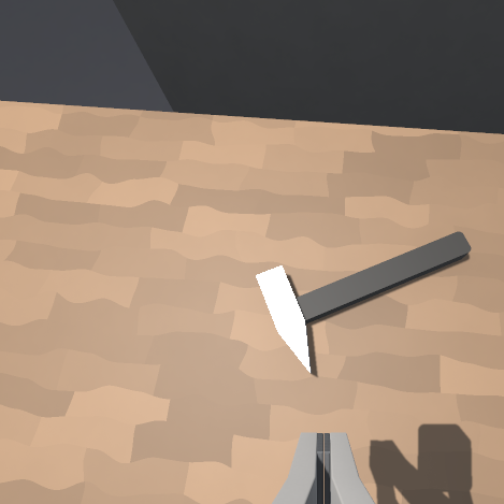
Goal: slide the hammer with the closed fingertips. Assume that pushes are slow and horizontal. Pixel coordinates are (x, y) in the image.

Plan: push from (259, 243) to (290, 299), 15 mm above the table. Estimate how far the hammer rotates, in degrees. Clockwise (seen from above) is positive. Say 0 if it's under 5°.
0
